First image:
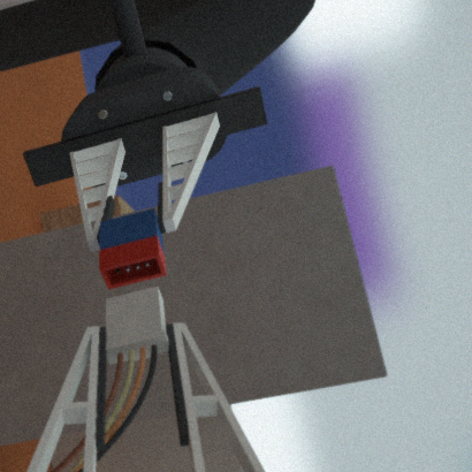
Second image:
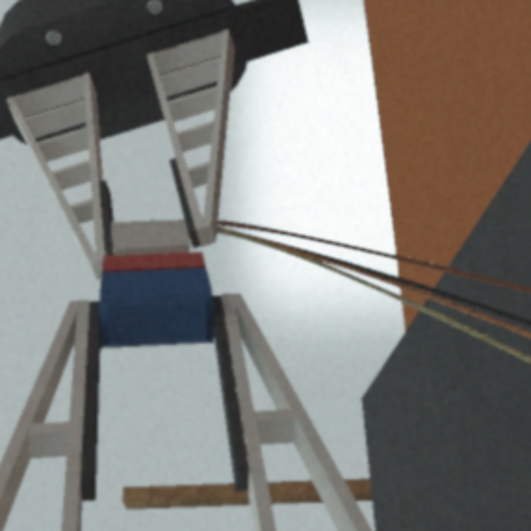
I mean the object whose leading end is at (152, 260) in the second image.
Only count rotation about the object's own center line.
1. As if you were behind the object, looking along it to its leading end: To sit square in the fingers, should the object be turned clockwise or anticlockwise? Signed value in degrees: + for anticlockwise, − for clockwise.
-16
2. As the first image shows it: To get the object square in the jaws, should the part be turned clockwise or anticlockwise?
clockwise
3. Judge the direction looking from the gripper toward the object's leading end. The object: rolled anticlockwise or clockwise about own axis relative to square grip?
anticlockwise
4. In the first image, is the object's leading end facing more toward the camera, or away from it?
away
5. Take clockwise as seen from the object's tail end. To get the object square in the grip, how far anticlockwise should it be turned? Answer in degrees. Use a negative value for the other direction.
-16
